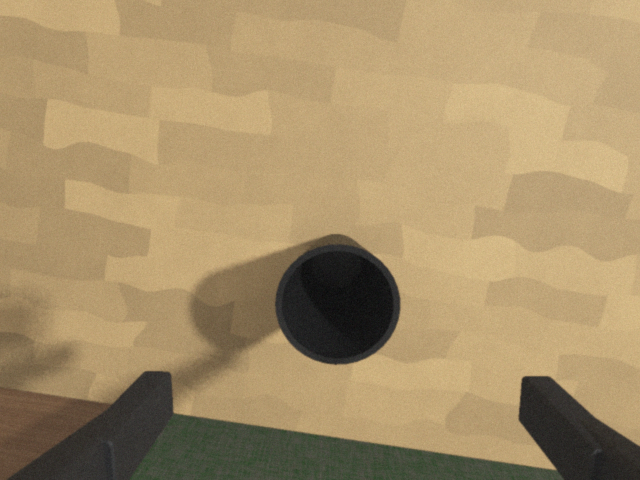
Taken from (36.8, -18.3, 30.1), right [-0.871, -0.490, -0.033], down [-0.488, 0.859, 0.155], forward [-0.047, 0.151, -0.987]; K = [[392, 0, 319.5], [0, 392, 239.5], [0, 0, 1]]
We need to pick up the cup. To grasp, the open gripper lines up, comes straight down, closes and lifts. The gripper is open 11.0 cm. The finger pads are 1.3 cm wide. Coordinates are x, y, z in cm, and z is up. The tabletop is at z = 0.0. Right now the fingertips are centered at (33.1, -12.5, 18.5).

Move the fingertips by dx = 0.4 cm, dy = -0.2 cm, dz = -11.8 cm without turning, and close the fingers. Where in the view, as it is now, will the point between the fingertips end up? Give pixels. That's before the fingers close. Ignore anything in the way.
(335, 284)

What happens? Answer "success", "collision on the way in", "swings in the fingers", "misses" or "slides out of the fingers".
success
